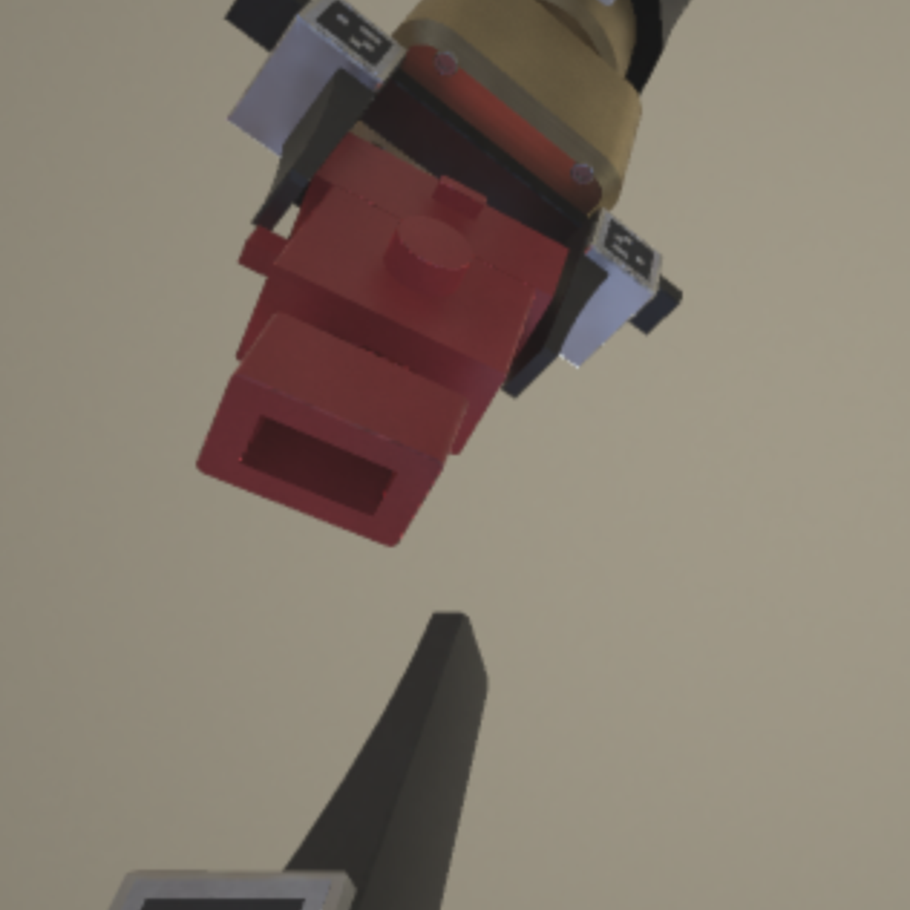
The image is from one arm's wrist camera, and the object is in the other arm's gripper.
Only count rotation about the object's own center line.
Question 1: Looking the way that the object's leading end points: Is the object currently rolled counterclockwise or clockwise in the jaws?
clockwise
